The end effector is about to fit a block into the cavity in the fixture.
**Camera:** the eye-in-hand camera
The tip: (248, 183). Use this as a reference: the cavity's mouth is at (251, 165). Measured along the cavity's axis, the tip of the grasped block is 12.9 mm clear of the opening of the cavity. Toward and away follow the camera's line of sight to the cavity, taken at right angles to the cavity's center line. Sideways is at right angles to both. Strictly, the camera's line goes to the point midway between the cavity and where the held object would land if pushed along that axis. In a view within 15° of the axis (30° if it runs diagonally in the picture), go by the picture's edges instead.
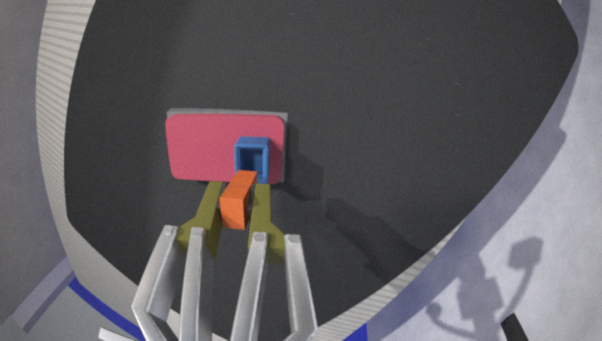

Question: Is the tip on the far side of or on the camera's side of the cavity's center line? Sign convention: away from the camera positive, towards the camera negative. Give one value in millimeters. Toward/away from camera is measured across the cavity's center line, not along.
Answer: 7

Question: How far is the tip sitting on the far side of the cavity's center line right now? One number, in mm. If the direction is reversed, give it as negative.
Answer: 7

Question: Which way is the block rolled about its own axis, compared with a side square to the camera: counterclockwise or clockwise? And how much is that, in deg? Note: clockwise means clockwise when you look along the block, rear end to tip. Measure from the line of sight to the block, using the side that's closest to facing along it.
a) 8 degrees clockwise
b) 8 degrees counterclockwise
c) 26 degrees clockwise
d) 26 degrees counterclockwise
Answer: d

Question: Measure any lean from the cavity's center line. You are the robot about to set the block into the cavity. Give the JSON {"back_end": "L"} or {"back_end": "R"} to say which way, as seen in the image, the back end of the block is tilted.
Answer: {"back_end": "L"}

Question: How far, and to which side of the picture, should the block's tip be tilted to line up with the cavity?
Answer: 5° to the left

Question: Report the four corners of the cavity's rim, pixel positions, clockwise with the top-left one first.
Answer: (239, 149), (262, 150), (262, 180), (240, 179)

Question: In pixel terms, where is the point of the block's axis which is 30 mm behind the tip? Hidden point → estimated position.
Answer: (235, 208)

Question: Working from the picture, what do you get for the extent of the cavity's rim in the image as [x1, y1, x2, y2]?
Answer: [239, 149, 262, 180]

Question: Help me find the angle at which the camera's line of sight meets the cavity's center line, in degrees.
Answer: 24 degrees

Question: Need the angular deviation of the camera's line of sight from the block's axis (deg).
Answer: 29 degrees

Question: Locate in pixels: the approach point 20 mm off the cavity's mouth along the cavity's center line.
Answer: (246, 178)

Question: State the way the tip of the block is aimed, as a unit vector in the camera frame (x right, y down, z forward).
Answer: [0.03, -0.38, 0.93]

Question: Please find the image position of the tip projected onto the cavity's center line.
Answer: (248, 173)

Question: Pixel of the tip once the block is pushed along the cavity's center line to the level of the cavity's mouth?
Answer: (250, 175)

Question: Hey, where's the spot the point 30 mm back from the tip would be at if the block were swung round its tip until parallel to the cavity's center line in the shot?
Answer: (240, 210)

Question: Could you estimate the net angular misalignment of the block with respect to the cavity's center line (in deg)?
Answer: 5 degrees
